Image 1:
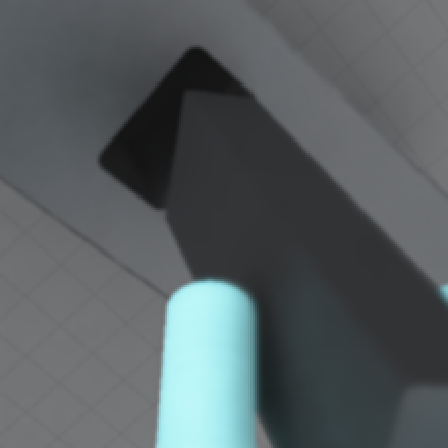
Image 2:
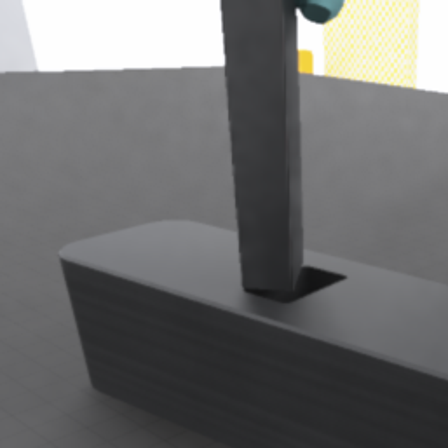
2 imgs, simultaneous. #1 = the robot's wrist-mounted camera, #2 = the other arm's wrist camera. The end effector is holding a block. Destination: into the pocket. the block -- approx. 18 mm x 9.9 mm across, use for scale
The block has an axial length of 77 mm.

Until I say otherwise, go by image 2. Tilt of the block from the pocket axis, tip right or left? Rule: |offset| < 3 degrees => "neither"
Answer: neither

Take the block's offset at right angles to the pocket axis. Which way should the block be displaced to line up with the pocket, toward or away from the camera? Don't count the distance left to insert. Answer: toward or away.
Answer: toward

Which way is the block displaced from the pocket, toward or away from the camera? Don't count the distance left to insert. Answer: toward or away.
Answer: away

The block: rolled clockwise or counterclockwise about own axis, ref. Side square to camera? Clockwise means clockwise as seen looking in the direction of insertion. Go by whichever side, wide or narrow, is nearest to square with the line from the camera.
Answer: Clockwise

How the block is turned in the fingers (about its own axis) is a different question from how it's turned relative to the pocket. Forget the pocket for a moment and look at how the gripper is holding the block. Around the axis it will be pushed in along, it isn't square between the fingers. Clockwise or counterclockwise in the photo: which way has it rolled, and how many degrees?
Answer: clockwise, 10.7 degrees

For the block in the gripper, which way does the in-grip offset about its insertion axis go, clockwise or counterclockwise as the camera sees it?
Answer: clockwise

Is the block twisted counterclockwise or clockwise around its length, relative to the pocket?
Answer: Counterclockwise

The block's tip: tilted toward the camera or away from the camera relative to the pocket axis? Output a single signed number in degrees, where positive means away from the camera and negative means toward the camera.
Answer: 1.5
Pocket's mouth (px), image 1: (177,130)
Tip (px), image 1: (211,161)
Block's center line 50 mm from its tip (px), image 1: (323,329)
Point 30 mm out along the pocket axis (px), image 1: (234,216)
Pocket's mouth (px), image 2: (296,283)
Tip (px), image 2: (274,273)
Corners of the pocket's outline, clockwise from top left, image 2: (238,290), (305,264), (350,276), (286,304)
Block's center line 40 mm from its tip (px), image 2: (262,45)
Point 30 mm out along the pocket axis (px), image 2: (287,117)
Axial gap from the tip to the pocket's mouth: 1 mm
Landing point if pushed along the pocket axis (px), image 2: (274,276)
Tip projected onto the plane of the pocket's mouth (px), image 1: (209,160)
